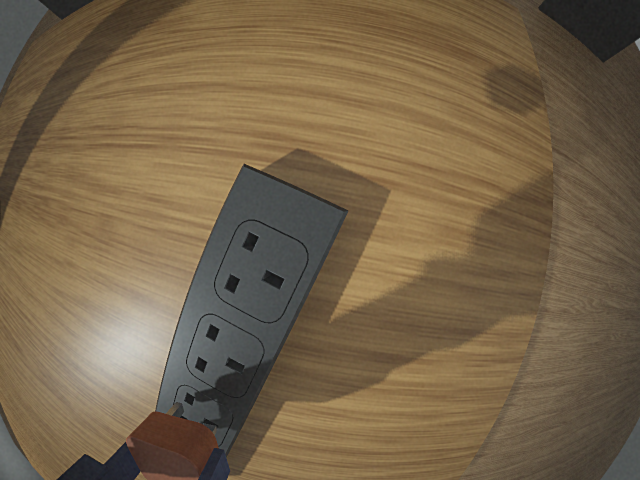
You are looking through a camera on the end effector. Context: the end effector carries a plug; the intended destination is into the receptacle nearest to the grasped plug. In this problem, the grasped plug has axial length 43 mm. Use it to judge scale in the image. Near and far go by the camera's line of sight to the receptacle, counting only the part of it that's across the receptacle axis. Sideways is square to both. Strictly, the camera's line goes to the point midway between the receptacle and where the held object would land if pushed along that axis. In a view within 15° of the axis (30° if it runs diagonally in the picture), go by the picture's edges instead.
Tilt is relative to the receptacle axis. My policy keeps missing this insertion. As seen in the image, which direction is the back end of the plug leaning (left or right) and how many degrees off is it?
Right, 2 degrees
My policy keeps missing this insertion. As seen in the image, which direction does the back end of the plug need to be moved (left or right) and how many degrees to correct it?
Left, 2 degrees
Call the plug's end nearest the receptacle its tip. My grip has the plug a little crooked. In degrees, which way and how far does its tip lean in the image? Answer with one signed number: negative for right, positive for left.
2°
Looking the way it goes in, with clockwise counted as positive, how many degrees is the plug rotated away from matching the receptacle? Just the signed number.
-26
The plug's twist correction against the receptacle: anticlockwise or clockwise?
The twist correction is clockwise.
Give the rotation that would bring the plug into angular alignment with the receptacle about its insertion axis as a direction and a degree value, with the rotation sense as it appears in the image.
clockwise 26 deg
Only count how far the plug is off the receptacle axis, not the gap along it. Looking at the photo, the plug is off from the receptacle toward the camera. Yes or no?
Yes
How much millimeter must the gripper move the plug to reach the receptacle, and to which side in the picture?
2 mm to the left
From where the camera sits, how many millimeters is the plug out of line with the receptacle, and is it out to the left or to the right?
2 mm, to the right
